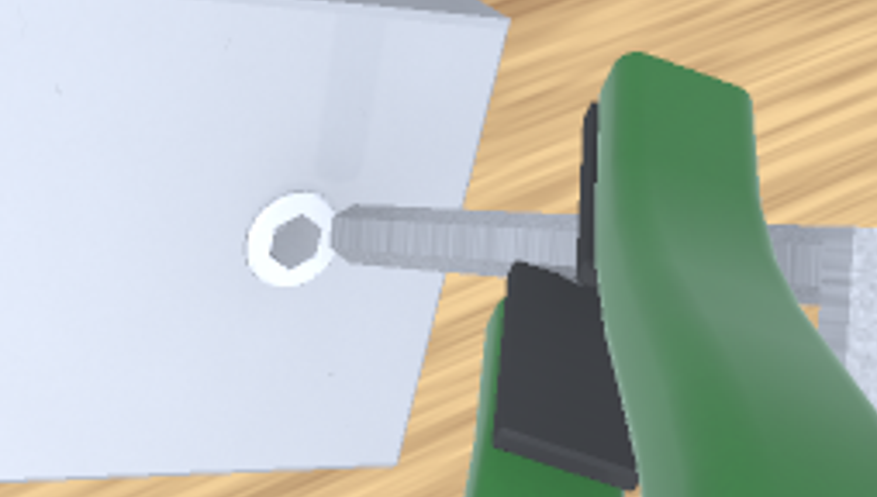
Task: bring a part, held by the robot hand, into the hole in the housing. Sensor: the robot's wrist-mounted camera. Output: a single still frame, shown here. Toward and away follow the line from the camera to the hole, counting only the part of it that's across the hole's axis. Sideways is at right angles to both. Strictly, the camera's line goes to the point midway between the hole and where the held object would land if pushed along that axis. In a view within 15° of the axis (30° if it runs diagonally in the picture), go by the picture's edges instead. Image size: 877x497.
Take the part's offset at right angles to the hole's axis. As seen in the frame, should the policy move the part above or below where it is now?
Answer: Below
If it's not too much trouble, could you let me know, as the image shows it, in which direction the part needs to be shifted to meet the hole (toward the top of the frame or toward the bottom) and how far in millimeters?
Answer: Toward the bottom of the frame, 4.8 mm
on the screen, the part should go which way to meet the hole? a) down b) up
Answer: a
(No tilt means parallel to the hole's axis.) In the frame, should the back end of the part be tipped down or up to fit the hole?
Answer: down
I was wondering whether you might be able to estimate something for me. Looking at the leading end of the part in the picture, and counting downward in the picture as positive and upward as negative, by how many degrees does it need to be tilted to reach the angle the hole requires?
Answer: -19°
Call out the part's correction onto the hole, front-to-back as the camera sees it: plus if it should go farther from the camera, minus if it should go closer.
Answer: -2.6 mm
